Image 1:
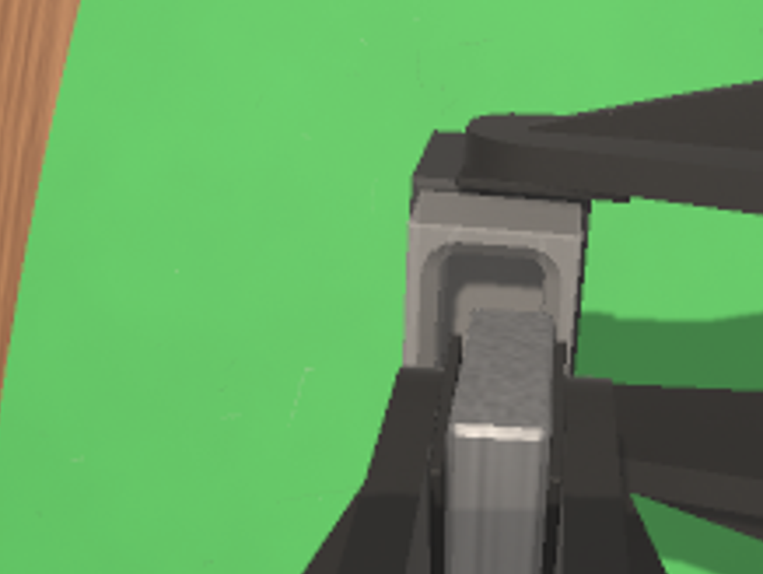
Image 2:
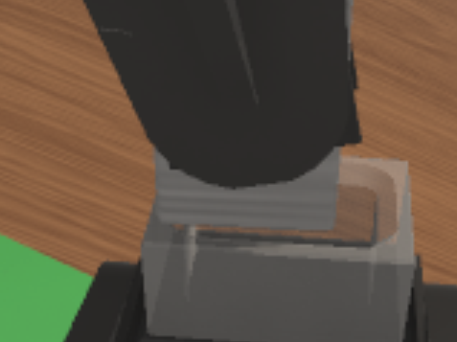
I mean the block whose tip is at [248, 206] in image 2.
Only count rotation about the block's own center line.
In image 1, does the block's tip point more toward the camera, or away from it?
Away
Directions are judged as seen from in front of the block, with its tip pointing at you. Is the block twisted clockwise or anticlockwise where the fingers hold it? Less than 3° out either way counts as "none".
none
